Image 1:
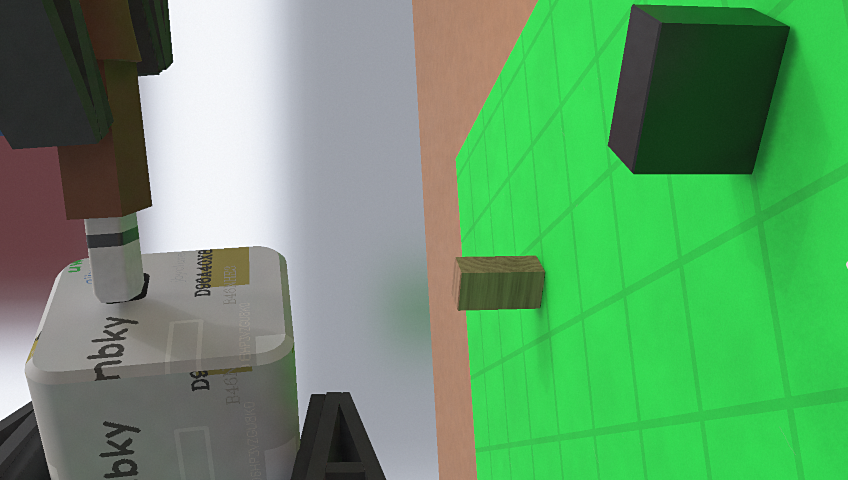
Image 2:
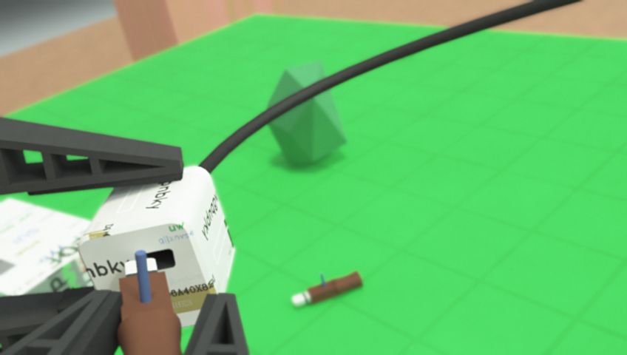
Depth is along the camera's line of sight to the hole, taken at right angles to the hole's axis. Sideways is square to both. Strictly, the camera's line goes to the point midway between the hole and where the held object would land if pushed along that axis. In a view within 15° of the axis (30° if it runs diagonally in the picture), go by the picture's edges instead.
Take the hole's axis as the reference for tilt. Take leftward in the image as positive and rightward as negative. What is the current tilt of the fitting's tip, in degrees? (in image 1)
2.5°
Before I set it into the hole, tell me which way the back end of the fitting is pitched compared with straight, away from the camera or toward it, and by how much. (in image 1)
Away from the camera by 19.3°
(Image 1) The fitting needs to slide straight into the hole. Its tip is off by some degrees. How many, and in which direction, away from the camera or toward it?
19.3 degrees, toward the camera.
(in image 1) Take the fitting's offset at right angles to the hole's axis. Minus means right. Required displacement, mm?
-1 mm
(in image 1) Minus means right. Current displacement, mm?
1 mm
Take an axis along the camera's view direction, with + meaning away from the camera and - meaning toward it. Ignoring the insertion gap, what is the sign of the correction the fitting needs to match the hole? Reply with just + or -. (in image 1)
+
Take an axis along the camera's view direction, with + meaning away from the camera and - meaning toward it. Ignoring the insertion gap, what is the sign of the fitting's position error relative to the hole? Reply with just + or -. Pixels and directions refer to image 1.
-
